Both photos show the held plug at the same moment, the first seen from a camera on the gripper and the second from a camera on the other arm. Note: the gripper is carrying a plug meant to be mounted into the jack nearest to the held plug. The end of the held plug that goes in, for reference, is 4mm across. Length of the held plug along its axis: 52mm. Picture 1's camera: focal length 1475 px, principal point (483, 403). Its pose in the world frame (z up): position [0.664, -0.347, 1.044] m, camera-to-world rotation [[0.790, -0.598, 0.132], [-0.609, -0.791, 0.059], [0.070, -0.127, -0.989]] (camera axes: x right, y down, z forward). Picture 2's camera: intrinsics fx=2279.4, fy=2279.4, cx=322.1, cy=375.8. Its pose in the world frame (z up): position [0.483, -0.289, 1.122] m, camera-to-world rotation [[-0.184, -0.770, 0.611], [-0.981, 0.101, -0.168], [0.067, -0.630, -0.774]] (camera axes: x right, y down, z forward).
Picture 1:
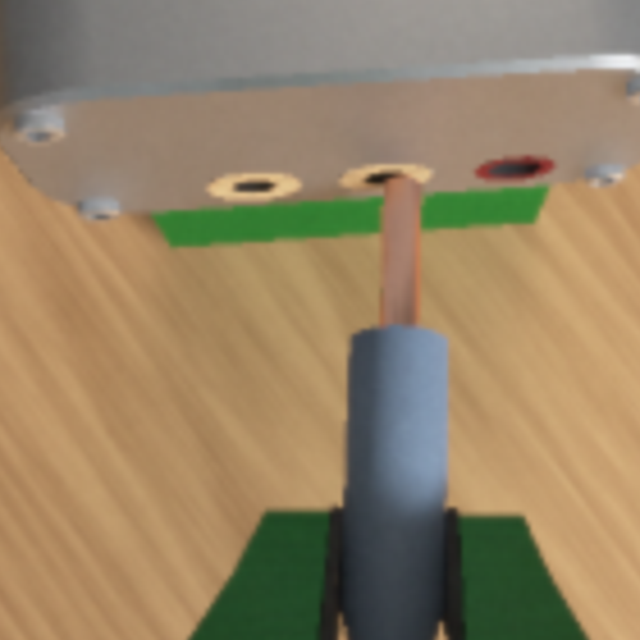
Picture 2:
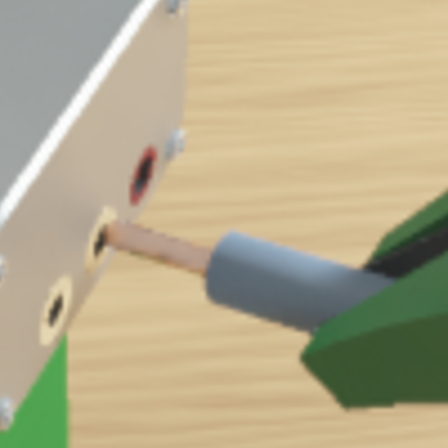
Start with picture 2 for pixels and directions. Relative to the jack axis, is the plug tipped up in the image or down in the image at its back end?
Up

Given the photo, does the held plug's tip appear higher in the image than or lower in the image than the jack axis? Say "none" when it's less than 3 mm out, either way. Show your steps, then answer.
Tip at (108, 232), jack at (100, 241)
Gap along the axis ≈ 0.4 mm
Pushed straight in, it lands at (105, 231)
Its miss has a component of 11.4 px up in the image
Scale that way ≈ 7.43 px/mm
Offset = 11.4 / 7.43 = 1.5 mm
Answer: none

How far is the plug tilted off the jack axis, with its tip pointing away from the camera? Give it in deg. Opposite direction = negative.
12

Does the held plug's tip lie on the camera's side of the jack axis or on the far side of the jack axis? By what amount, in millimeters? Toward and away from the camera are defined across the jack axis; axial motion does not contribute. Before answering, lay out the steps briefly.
Picture 2: tip at (108, 232), jack at (100, 241)
Picture 1: tip at (402, 179), jack at (385, 177)
Let g be the gap along the axis, d the offset away from picture 2's camera, and s the offset downward in picture 2
s ≈ -1.5 mm
In picture 2 it looks 0.7 mm out along the axis: 0.96 g + 0.29 d = 0.7
In picture 1 it looks 1.8 mm across the axis (right is positive): 0.62 d - 0.79 s = 1.8
Solving: g = 0.4 mm, d = 1.0 mm
Answer: 1.0 mm to the far side
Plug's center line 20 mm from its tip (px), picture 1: (398, 361)
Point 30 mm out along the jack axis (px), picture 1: (409, 464)
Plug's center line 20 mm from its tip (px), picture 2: (237, 271)
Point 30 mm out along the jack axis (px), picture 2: (306, 313)
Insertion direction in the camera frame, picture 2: [-0.93, -0.33, 0.19]
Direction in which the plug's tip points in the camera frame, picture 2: [-0.88, -0.29, 0.38]
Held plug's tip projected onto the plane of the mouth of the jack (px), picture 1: (402, 175)

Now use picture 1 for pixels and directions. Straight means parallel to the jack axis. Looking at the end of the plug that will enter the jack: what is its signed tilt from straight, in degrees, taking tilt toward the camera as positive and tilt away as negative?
-10°

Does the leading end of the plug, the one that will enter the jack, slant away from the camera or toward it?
away

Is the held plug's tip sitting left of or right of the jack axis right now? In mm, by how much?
1.8 mm right

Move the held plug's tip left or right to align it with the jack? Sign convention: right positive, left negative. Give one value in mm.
-1.8
